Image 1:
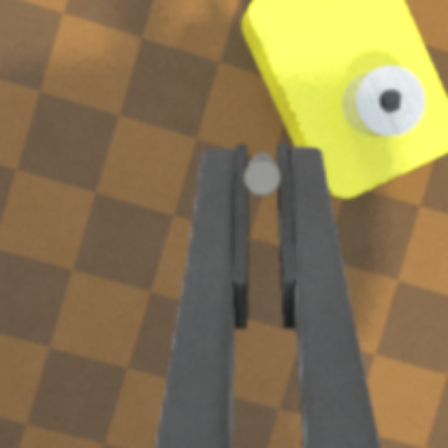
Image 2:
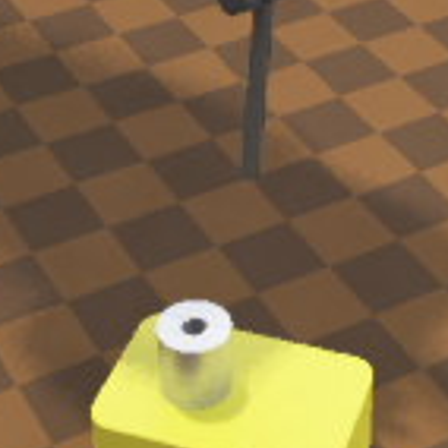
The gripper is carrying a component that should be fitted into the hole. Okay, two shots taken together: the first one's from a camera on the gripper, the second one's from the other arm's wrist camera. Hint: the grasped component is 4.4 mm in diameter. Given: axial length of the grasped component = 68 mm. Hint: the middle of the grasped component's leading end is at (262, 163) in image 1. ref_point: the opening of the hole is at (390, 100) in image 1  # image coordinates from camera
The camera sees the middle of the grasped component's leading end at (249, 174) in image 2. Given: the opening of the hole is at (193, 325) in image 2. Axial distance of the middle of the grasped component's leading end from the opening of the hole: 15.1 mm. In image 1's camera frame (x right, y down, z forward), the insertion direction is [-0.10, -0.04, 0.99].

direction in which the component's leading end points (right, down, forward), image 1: [0.01, -0.03, 1.00]
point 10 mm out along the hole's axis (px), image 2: (192, 288)
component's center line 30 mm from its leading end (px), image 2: (260, 53)
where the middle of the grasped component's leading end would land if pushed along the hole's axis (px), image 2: (250, 229)
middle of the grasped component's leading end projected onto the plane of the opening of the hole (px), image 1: (254, 161)
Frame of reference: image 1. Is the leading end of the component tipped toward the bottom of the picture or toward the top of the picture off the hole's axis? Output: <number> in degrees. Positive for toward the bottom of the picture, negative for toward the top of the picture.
0
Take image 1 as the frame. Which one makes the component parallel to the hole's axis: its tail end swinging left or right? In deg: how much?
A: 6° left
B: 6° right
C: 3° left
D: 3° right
B
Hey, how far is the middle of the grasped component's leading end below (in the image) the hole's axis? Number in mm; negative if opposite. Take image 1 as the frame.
13.3
